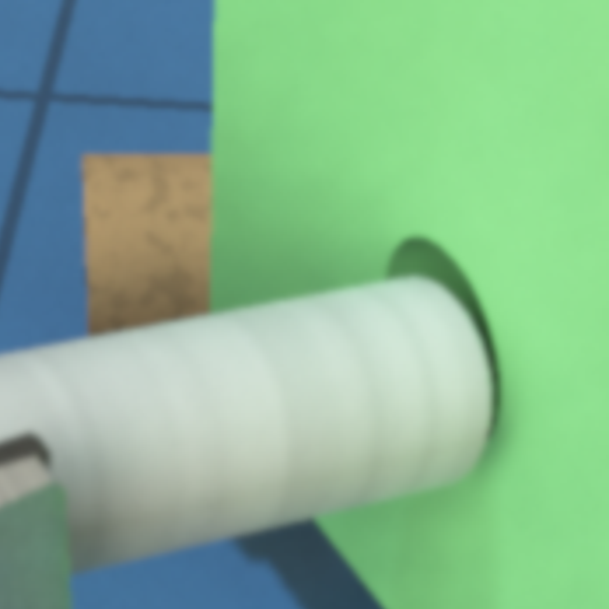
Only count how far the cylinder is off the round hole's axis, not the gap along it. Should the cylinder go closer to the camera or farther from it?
Farther

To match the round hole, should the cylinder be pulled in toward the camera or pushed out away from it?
Pushed out

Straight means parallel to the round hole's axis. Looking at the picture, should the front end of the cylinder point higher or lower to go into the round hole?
higher

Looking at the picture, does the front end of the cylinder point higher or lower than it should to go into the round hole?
lower

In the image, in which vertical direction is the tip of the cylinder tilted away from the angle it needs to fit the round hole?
Down

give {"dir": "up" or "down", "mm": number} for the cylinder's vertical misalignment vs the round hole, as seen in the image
{"dir": "down", "mm": 2.4}

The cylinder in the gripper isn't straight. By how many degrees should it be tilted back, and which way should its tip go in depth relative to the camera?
10°, tip toward the camera

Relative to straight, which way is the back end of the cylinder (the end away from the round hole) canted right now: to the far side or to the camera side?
Camera side

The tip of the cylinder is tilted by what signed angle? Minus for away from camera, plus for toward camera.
-10°
